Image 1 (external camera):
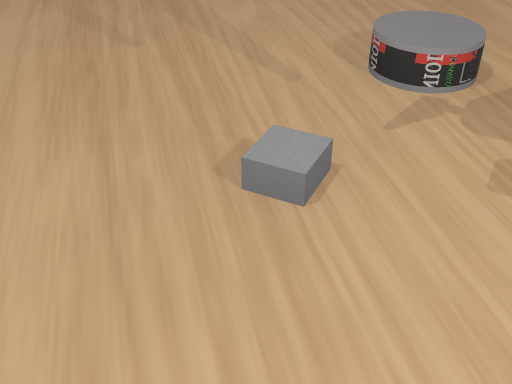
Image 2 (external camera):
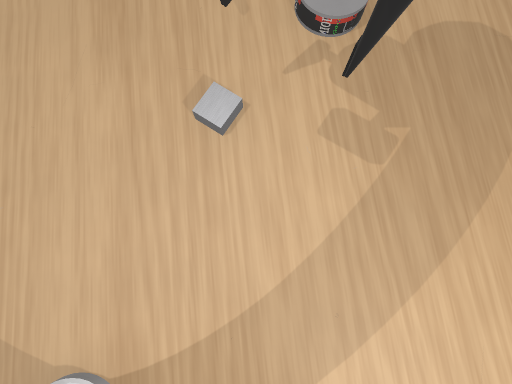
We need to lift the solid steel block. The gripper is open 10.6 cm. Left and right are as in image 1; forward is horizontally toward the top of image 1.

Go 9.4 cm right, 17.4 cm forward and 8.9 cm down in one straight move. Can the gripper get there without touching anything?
Yes
